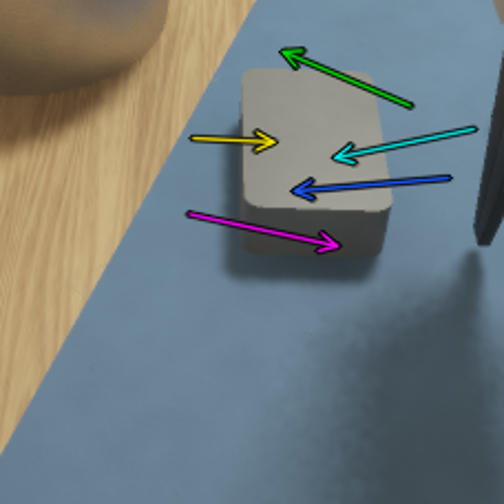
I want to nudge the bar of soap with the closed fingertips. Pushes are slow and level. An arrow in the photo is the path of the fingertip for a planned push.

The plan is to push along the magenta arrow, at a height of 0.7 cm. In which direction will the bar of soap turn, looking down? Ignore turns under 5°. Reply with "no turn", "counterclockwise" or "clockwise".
counterclockwise

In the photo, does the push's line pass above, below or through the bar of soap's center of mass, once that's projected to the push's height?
Below it

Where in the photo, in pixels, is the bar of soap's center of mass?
[309, 158]

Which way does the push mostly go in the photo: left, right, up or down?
right
